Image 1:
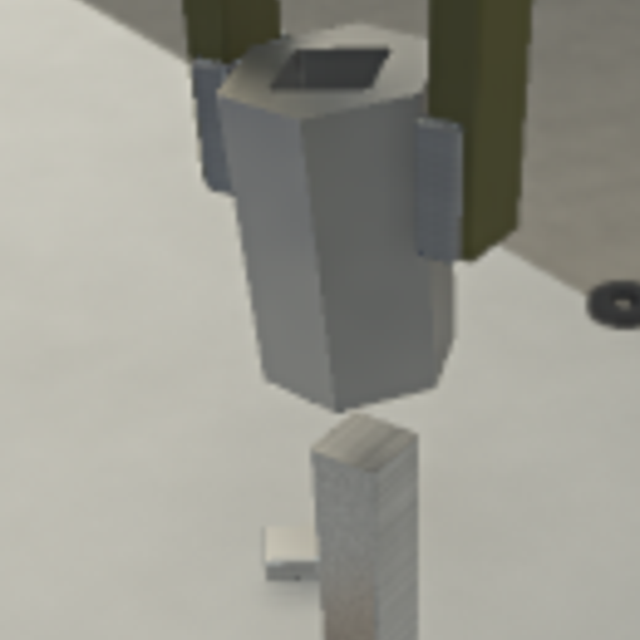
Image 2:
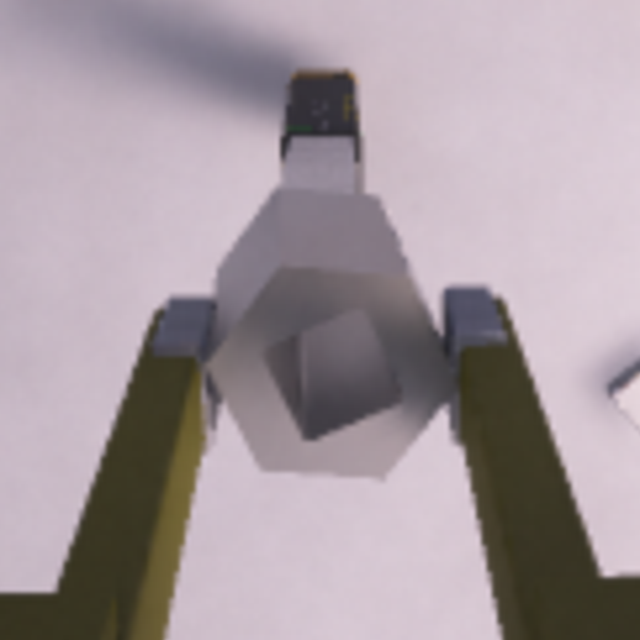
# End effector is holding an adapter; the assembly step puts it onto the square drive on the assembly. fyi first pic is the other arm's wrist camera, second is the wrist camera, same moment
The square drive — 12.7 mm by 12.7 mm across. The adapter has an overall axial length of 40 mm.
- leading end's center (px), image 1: (361, 358)
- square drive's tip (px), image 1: (364, 441)
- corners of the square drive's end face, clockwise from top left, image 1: (307, 448), (355, 409), (421, 434), (374, 475)
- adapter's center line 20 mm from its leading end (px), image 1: (347, 226)
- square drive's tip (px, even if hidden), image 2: (319, 247)
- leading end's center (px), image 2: (319, 276)
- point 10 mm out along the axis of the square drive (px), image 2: (319, 267)
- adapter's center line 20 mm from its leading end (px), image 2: (325, 320)
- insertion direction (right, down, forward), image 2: [-0.01, -0.30, 0.95]
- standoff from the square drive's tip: 14.5 mm
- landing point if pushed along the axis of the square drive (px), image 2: (319, 245)
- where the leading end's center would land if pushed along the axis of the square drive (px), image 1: (363, 441)
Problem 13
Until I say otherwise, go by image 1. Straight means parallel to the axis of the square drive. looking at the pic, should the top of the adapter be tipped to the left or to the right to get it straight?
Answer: right
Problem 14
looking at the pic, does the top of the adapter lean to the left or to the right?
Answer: left
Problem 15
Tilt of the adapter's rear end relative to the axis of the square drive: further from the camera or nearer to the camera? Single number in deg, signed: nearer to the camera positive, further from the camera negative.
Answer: 0
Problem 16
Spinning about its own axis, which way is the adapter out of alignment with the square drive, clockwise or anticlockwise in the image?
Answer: It's out anticlockwise.
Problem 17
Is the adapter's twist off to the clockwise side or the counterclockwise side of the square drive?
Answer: counterclockwise
